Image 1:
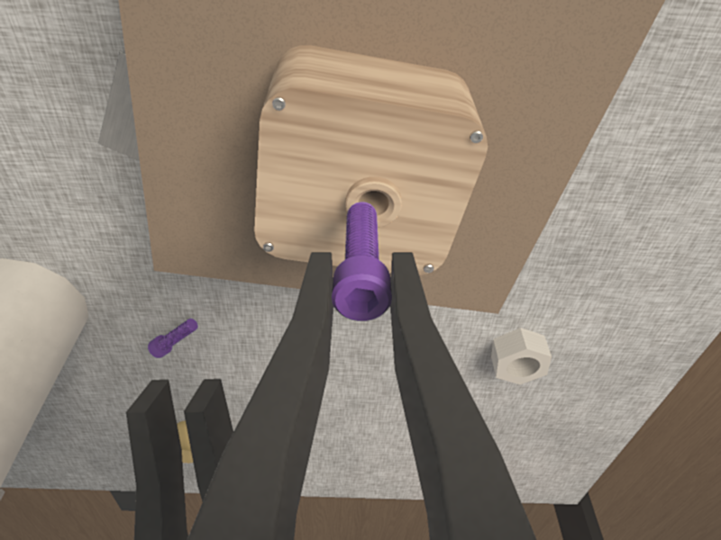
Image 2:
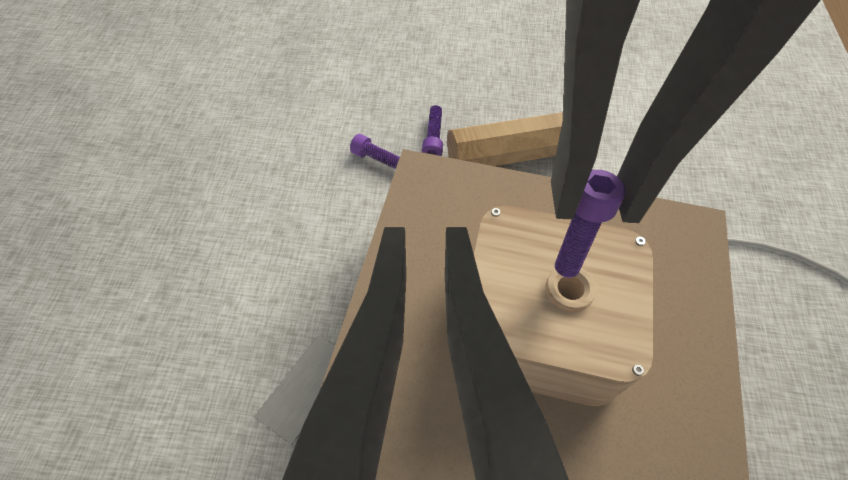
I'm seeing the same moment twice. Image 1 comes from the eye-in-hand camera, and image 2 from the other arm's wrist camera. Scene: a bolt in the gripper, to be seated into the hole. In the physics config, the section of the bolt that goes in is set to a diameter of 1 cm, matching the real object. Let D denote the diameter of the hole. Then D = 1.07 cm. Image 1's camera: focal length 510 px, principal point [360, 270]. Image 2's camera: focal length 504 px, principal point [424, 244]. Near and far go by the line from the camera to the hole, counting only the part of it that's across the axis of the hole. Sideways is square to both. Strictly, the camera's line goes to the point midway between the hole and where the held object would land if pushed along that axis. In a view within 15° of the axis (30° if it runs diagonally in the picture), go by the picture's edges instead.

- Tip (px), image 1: [361, 214]
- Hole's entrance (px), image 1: [373, 206]
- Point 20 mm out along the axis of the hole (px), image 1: [374, 243]
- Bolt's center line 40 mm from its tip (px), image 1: [361, 289]
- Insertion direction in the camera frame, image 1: [0.00, -0.68, 0.74]
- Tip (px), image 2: [566, 267]
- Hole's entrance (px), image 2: [572, 285]
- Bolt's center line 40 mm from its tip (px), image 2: [597, 194]
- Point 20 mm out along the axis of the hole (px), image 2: [586, 261]
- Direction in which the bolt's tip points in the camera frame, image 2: [-0.02, 0.62, 0.78]
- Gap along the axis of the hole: 8.9 mm
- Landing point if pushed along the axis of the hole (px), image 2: [561, 278]
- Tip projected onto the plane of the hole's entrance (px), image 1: [361, 199]
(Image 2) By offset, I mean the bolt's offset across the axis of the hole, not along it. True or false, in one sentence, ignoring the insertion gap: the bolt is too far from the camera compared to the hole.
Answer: True, it is too far from the camera.
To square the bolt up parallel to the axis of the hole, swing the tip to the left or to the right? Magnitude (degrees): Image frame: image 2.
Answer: Left, 4 degrees
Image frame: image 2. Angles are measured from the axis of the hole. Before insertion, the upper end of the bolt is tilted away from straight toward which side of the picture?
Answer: Left
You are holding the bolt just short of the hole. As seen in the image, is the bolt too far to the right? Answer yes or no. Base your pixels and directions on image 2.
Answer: No
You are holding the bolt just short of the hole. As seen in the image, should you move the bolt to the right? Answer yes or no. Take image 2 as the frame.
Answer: Yes
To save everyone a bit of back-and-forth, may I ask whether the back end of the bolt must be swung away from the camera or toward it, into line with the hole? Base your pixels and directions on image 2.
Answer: Toward
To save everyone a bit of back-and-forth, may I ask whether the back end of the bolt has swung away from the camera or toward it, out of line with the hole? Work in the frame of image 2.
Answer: Away
